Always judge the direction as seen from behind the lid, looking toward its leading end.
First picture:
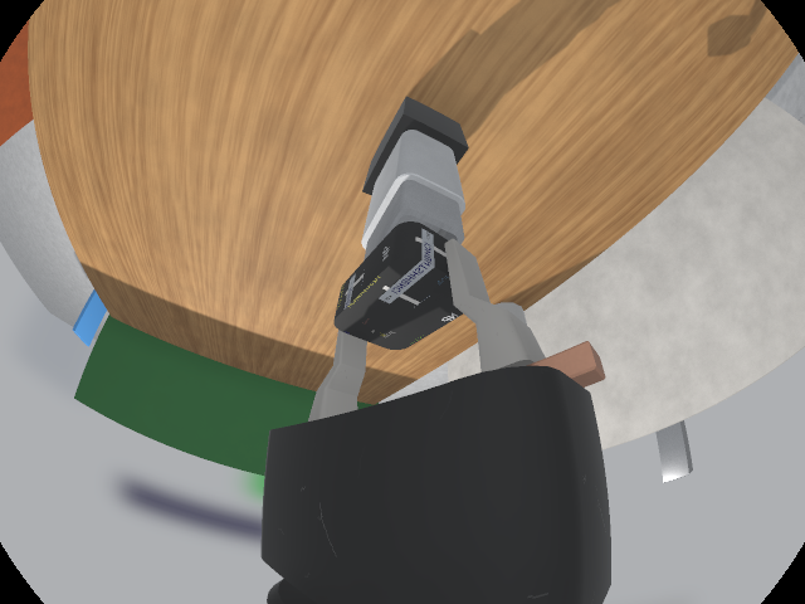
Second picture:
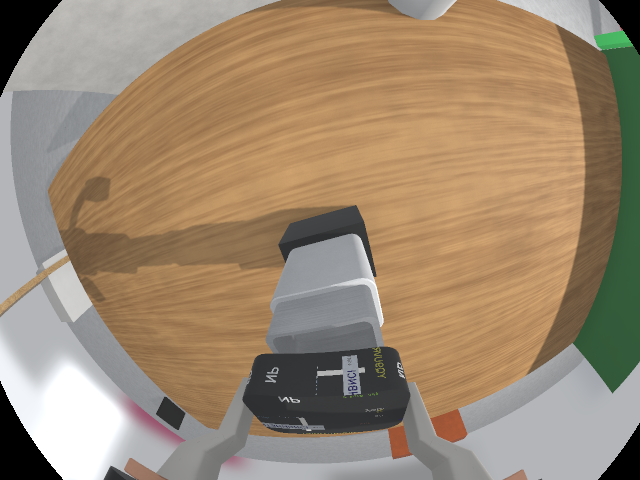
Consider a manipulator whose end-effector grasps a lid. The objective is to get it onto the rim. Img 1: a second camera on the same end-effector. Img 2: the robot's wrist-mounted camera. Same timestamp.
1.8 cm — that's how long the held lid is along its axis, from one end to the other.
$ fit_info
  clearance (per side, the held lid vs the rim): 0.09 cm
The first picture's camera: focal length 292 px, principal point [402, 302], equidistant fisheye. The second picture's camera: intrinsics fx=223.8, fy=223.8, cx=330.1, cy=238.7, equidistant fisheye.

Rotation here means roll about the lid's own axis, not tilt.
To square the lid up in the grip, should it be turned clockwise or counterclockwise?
Clockwise

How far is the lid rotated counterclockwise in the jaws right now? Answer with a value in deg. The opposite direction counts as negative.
+8
